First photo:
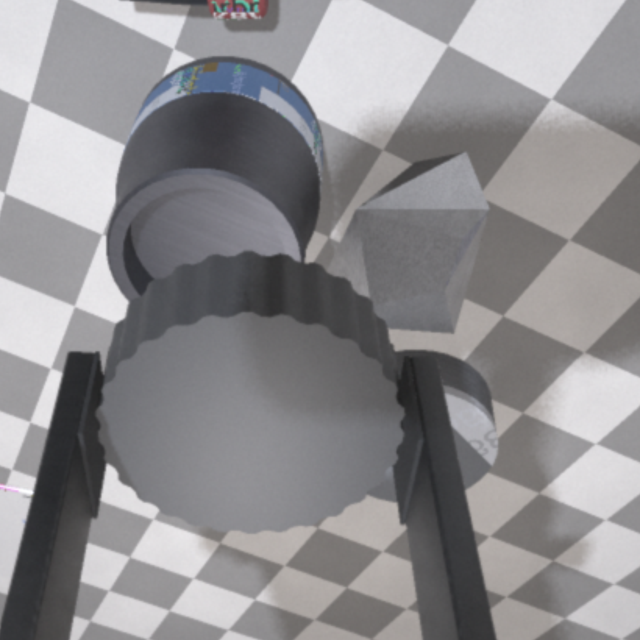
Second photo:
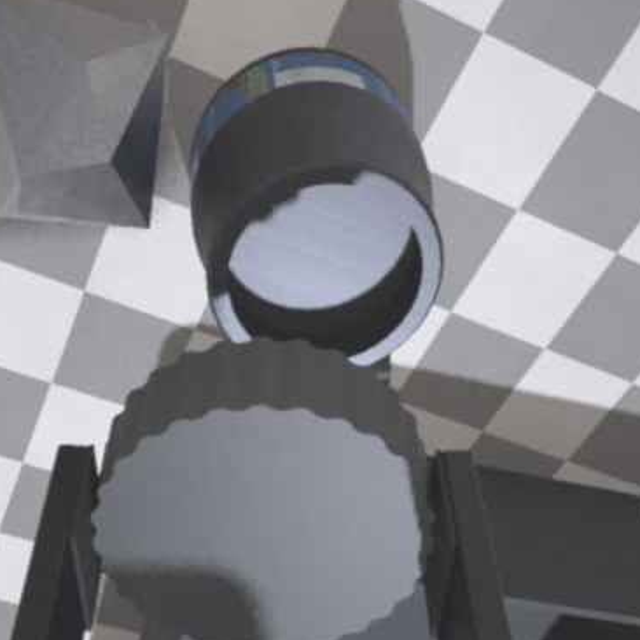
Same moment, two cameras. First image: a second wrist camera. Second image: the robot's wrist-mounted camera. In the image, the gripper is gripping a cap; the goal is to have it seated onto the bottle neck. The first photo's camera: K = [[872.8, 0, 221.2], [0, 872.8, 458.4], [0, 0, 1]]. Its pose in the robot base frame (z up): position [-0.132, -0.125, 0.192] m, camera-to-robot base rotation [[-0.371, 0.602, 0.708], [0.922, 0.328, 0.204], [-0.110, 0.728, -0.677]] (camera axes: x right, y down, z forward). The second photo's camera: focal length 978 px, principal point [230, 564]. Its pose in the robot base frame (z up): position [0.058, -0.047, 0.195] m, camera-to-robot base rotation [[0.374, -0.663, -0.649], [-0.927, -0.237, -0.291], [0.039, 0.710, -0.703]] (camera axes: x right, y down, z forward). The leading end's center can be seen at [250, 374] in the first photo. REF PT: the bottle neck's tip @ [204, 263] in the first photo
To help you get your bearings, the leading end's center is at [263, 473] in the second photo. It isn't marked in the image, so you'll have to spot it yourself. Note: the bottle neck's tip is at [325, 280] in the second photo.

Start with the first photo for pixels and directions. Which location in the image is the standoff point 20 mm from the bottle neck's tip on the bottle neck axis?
[192, 318]
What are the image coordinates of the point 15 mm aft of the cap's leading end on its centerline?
[249, 432]
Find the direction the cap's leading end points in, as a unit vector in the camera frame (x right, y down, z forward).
[0.04, -0.72, 0.69]
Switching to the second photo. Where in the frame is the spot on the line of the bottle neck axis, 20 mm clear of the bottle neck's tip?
[337, 338]
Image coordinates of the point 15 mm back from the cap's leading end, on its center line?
[262, 539]
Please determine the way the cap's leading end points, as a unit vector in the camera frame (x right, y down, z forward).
[0.04, -0.72, 0.69]
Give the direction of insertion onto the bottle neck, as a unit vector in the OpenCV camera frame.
[-0.04, -0.71, 0.70]
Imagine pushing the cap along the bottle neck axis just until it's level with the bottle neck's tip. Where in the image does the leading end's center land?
[248, 321]
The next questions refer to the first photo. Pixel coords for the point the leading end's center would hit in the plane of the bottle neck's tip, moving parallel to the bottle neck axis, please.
[269, 233]
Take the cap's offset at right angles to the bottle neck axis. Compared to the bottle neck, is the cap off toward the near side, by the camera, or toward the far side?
Toward the near side, 10.4 mm.
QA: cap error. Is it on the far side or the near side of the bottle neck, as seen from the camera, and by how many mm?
Near side, 10.4 mm
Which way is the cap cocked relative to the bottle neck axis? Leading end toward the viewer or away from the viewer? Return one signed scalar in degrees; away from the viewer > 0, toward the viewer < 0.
+1
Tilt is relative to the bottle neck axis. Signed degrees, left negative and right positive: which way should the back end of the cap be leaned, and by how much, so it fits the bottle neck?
-4°
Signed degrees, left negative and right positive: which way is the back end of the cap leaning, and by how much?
+4°
